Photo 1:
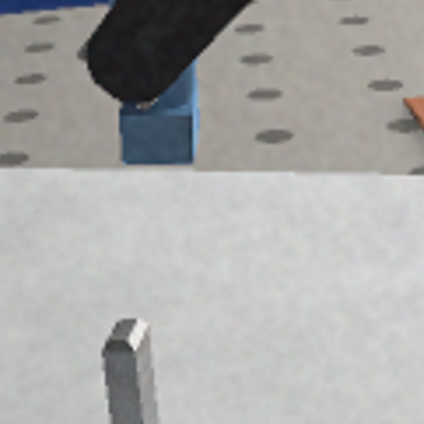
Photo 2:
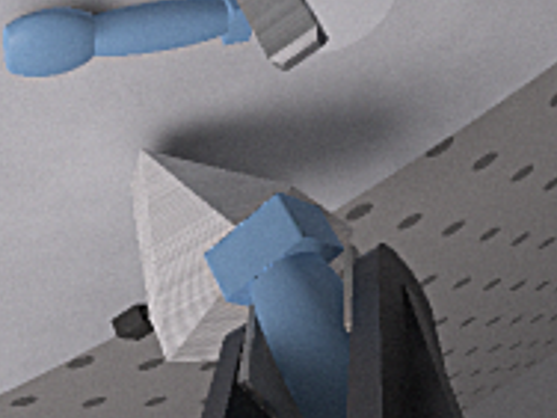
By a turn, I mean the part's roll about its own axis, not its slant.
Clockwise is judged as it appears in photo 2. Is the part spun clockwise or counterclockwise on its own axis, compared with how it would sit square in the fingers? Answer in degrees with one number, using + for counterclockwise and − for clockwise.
4
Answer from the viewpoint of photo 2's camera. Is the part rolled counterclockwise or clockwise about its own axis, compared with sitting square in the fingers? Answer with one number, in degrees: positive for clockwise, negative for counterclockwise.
-4
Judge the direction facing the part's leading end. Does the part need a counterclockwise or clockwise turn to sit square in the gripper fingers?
Counterclockwise
